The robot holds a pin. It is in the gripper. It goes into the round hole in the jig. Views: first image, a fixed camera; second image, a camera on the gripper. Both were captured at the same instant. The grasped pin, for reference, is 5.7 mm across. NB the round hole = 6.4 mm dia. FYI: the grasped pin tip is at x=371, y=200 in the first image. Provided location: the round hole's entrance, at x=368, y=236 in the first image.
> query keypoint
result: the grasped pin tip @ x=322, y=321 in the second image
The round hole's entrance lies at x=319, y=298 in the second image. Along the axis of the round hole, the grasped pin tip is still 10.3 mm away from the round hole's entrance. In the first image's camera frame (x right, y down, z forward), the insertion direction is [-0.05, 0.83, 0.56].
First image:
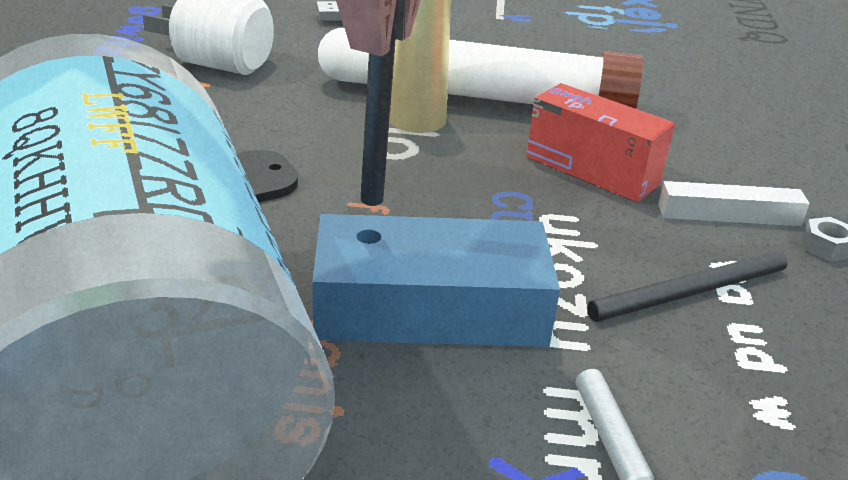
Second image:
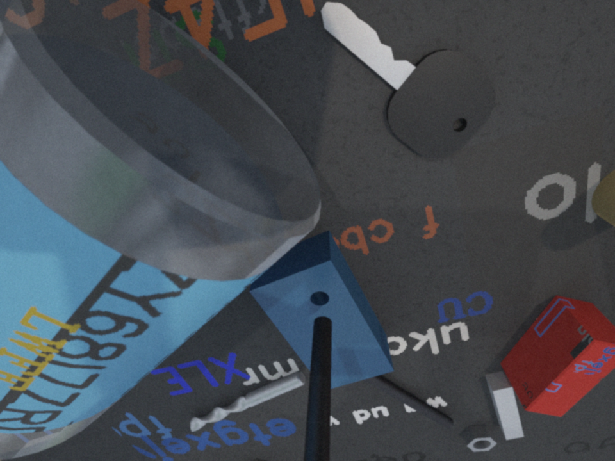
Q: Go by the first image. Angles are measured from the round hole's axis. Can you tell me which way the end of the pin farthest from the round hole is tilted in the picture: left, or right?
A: Right

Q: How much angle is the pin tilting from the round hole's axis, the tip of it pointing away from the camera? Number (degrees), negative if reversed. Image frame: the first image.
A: +4

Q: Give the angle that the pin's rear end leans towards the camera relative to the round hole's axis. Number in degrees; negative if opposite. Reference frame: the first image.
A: +4
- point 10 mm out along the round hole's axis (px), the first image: x=370, y=203
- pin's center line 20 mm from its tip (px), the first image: x=376, y=130
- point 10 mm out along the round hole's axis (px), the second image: x=319, y=320
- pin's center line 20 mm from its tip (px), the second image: x=320, y=381
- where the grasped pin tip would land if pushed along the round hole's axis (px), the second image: x=322, y=298
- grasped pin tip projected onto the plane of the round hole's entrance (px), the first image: x=370, y=234

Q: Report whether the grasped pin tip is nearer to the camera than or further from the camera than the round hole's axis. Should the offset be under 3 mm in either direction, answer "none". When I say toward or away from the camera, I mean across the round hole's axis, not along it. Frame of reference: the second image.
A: none
